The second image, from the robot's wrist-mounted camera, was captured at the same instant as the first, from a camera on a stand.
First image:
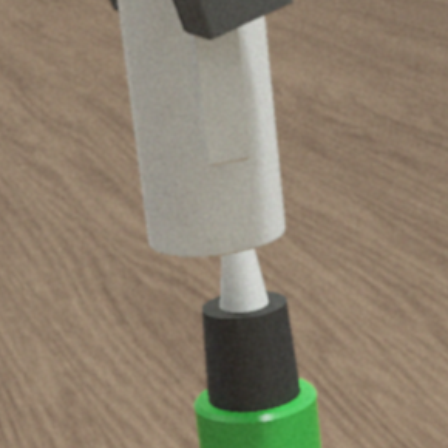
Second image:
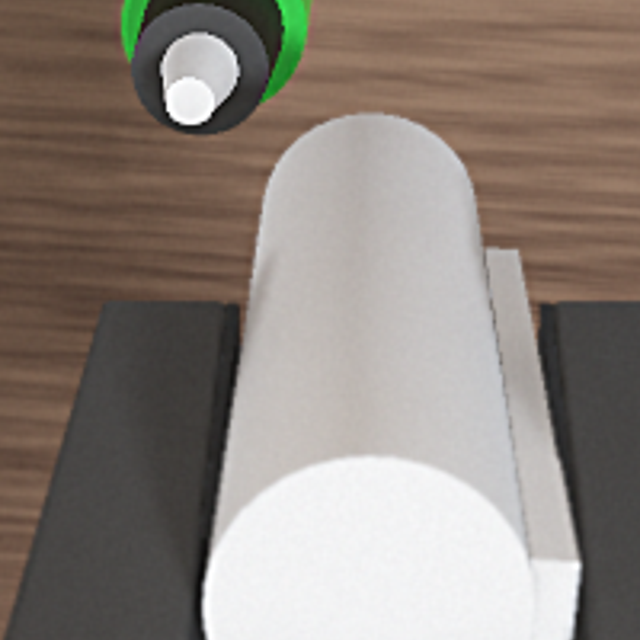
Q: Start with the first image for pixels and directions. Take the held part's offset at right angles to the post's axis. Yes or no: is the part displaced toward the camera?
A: Yes

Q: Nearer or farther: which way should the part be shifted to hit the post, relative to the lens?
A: Farther

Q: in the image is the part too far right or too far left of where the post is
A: too far left
